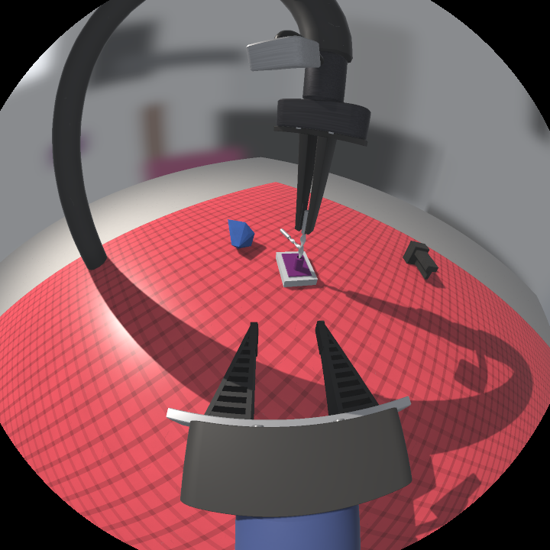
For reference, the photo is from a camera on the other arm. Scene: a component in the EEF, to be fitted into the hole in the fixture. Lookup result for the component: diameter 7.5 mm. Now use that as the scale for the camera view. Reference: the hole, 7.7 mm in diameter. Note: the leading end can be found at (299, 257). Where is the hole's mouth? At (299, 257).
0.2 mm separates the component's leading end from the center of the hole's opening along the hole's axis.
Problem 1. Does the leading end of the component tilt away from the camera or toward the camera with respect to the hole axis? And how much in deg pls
0°
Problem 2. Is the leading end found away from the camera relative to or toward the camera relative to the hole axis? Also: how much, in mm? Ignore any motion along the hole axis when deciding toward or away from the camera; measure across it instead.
Can't tell exactly from this view: somewhere between 2.0 mm toward and 8.0 mm away. I'd look again from closer, or from another side.
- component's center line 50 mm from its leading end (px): (305, 224)
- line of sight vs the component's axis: 54°
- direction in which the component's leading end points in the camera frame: [-0.05, 0.76, 0.65]
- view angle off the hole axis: 54°
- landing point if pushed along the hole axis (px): (299, 257)
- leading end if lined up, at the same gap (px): (299, 257)
